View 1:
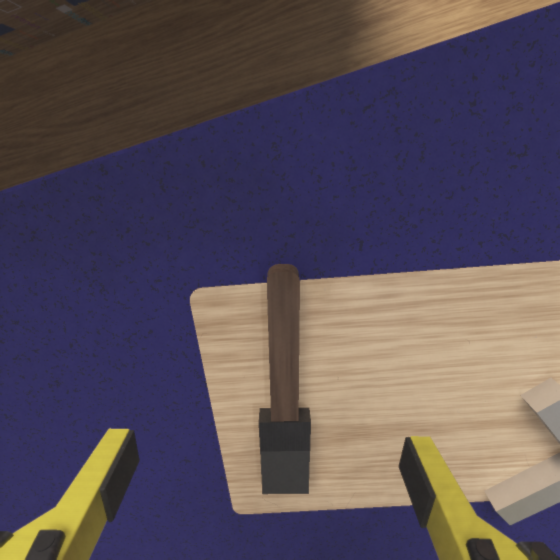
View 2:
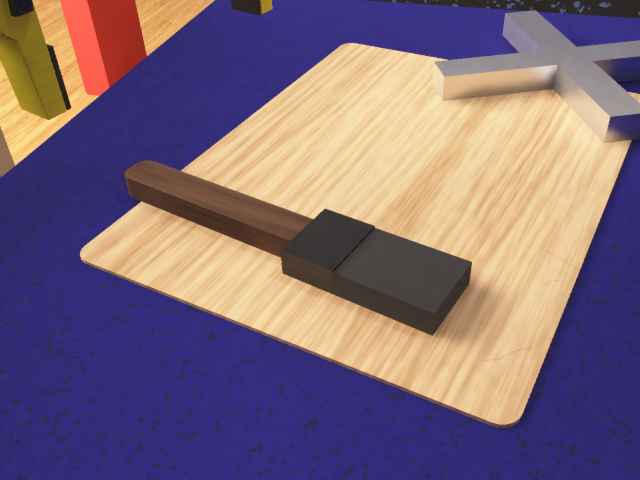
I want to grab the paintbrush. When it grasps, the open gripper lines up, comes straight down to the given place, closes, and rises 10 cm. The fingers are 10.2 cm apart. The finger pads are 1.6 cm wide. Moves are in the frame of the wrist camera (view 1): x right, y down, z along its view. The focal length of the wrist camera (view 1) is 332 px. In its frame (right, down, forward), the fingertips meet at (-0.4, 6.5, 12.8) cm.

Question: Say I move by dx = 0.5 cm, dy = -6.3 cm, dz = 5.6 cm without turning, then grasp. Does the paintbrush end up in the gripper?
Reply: Yes.

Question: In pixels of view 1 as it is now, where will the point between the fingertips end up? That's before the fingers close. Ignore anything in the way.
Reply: (281, 283)

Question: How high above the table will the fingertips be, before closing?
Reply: 0.8 cm
